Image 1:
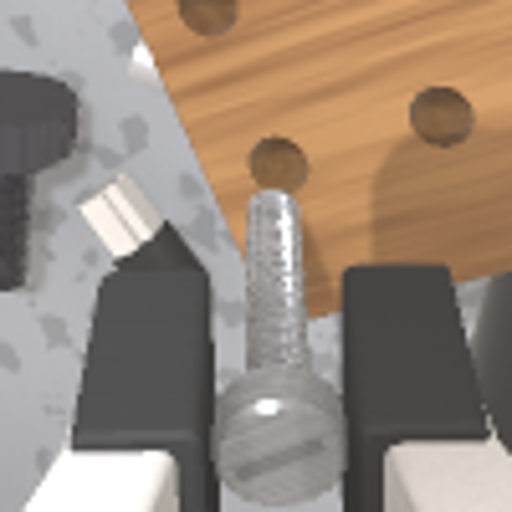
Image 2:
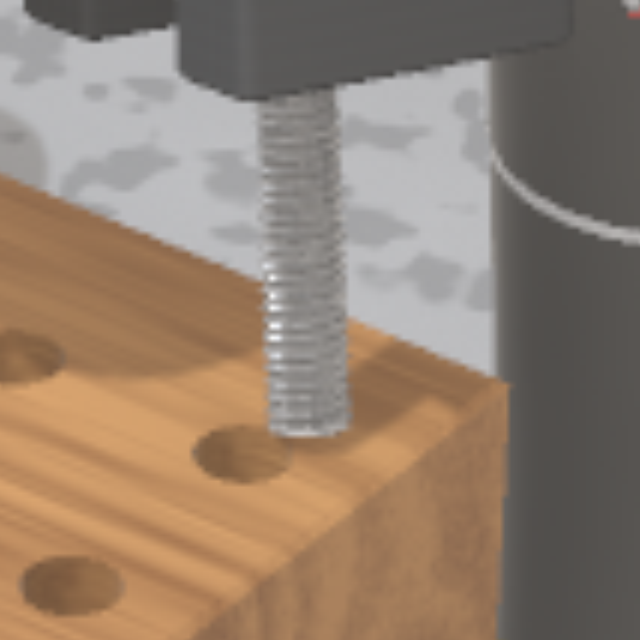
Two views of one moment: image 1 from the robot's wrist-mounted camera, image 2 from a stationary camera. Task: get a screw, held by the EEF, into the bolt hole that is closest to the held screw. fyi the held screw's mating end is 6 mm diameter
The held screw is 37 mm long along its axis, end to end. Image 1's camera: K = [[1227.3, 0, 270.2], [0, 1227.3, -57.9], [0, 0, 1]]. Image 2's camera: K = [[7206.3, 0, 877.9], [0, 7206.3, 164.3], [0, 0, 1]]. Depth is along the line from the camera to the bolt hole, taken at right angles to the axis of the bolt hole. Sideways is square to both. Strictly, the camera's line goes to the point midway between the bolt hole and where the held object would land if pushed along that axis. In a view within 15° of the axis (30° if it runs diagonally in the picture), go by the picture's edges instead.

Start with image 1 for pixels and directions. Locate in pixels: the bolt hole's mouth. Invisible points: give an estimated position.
(278, 165)
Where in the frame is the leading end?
(273, 210)
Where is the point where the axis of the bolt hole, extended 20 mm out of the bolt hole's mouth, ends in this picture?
(222, 255)
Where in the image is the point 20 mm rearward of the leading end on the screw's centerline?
(276, 327)
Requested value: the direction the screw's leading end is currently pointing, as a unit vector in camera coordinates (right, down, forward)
[-0.01, -0.35, 0.94]
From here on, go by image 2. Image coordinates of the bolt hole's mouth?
(243, 454)
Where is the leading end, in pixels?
(309, 425)
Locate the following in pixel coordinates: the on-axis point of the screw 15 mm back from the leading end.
(301, 215)
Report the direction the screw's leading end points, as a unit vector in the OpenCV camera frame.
[0.02, 0.96, 0.27]
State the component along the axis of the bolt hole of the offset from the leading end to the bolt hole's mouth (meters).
0.0010 m
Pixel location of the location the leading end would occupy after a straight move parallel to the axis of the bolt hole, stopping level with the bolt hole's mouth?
(309, 437)
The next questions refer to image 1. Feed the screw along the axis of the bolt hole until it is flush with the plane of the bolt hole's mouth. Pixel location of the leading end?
(275, 206)
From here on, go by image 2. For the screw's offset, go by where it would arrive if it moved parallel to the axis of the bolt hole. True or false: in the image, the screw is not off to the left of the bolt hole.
True
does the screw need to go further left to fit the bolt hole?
yes
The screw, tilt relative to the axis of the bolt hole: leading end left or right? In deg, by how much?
Right, 4.1°
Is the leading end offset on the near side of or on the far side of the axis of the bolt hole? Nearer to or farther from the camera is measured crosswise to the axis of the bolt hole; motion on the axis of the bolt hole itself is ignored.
Far side
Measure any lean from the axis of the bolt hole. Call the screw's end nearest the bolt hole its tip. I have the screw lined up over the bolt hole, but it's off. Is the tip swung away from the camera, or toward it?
Toward the camera.
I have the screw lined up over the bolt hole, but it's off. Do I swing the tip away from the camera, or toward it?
Away from the camera.
